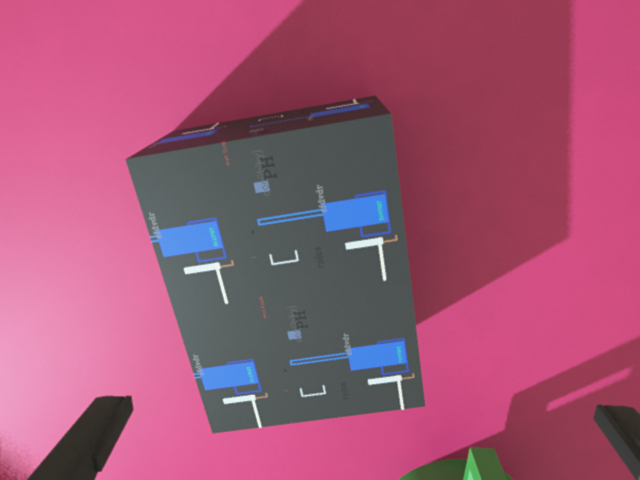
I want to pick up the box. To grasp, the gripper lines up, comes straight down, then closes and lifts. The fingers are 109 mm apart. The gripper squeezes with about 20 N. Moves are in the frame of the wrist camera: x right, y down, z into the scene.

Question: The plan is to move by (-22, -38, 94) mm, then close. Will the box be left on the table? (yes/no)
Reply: no

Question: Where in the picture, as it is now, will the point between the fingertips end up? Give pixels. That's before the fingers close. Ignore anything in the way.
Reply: (291, 244)

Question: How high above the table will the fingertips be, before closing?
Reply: 18 mm
